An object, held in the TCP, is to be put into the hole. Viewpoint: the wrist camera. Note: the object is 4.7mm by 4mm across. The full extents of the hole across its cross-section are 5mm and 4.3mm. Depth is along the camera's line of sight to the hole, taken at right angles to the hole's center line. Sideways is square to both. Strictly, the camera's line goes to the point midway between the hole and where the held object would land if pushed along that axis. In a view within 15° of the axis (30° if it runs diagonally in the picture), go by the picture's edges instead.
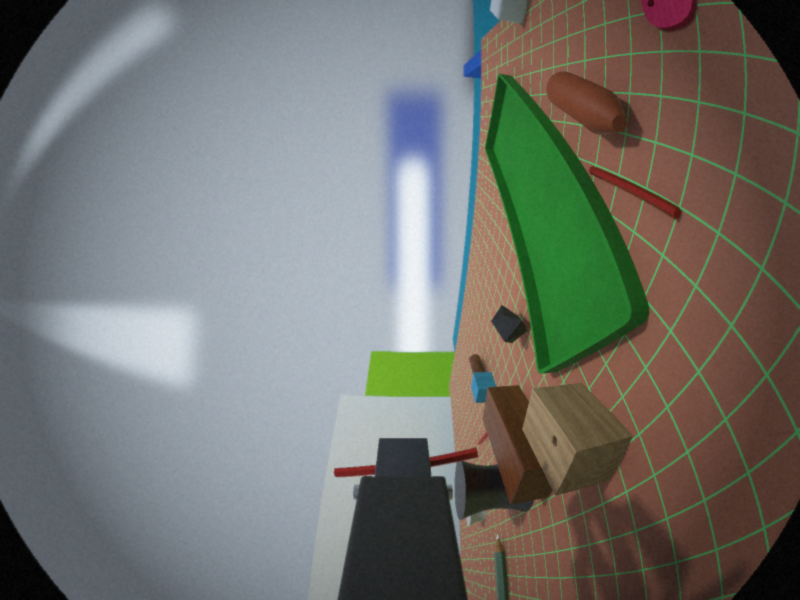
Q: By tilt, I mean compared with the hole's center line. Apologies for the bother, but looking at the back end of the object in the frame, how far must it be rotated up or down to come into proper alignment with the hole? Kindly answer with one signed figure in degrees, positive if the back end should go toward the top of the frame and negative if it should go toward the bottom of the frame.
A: +9.9°
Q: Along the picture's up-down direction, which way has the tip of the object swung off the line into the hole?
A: Upward
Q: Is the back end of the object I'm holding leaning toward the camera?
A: No.
